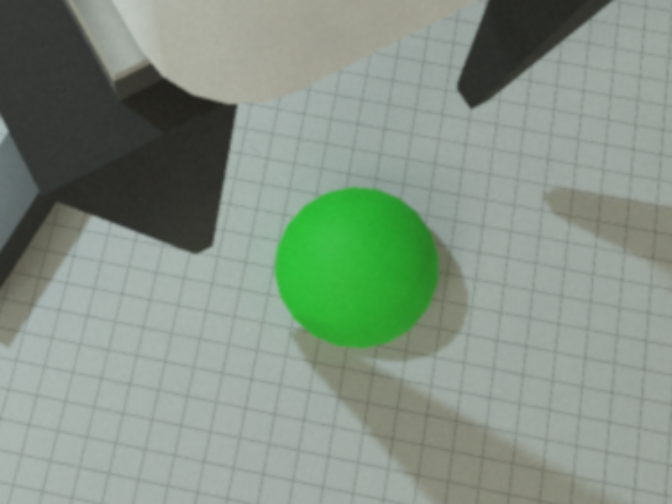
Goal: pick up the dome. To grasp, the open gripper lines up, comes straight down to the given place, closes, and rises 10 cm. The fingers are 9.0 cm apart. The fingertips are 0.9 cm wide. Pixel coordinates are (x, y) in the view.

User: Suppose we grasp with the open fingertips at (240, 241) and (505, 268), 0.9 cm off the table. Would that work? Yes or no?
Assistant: Yes
